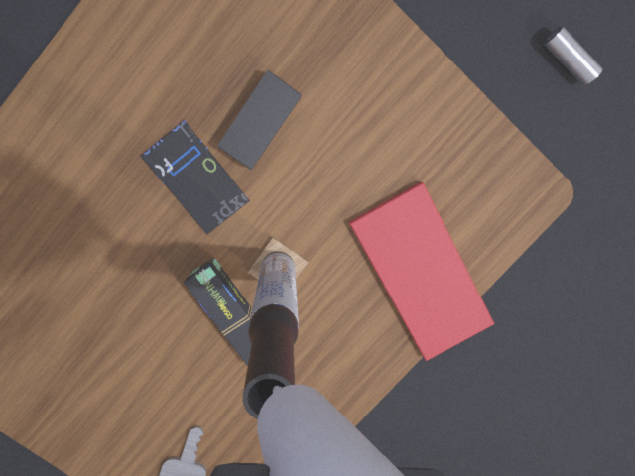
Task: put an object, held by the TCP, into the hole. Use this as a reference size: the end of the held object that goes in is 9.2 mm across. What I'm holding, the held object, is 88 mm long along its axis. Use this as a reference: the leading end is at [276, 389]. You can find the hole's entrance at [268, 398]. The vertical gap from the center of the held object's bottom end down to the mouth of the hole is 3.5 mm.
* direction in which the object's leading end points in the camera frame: [-0.18, 0.13, 0.97]

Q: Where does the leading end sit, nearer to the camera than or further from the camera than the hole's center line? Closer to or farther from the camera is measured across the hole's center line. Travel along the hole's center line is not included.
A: nearer
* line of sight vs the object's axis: 11.7°
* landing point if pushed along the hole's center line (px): [277, 382]

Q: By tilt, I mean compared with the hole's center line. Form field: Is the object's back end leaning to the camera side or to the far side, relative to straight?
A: The back end leans 20.1° to the camera side.

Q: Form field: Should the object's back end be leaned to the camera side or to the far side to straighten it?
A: The back end should be leaned 20.1° to the far side.
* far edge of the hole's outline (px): [267, 417]

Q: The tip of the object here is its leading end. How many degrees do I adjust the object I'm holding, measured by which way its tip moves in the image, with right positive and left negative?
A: 5.8°

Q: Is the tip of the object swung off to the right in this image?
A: No.
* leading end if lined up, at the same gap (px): [268, 405]

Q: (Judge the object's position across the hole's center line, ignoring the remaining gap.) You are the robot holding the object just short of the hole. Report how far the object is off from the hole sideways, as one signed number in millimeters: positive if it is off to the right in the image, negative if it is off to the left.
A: +1.9 mm
